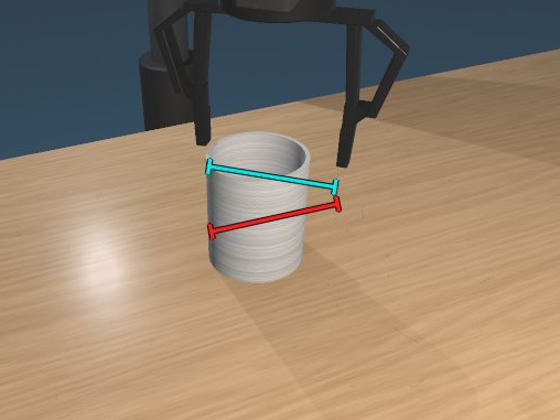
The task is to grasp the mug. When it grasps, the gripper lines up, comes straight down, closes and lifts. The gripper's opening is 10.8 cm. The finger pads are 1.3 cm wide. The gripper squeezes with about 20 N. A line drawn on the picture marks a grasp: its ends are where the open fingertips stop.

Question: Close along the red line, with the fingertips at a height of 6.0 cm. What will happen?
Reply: It slips out as the fingers close.
